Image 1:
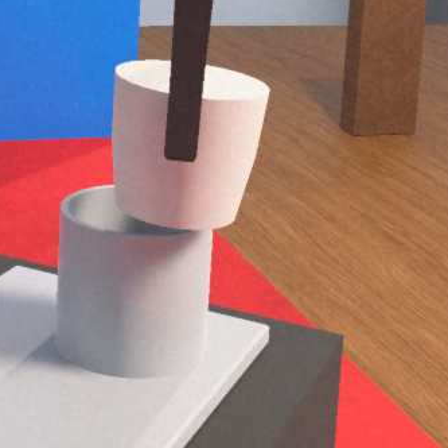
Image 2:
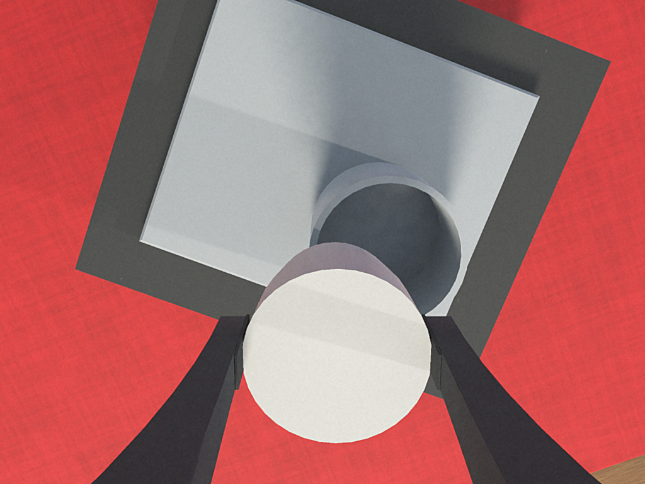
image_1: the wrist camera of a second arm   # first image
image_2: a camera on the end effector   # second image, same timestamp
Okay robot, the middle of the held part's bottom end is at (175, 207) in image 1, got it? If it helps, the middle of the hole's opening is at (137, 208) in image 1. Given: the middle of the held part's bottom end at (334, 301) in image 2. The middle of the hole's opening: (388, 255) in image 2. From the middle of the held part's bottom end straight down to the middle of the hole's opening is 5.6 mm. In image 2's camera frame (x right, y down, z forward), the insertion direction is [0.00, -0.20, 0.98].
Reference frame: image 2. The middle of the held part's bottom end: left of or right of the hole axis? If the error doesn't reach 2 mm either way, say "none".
left
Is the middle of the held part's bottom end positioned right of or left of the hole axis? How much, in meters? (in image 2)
left, 0.013 m
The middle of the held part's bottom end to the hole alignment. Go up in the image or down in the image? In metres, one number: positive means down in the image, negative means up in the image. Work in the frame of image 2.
-0.010
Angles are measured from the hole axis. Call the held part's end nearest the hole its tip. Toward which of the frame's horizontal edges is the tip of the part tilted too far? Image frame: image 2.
Toward the top edge
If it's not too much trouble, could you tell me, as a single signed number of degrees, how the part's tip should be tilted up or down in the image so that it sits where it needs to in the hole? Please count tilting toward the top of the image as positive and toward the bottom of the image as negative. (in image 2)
-4.1°
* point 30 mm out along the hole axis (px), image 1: (143, 90)
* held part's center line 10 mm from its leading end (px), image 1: (180, 166)
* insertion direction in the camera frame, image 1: [-0.05, 0.99, 0.13]
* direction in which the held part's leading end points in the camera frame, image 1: [-0.12, 0.98, 0.14]
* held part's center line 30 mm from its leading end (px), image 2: (336, 356)
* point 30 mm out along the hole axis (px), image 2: (402, 289)
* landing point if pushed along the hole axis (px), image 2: (333, 294)
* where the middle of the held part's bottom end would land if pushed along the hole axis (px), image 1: (173, 229)
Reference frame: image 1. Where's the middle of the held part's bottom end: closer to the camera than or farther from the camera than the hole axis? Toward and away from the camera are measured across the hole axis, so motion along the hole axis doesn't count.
closer
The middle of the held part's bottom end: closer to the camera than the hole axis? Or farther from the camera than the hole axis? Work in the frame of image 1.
closer
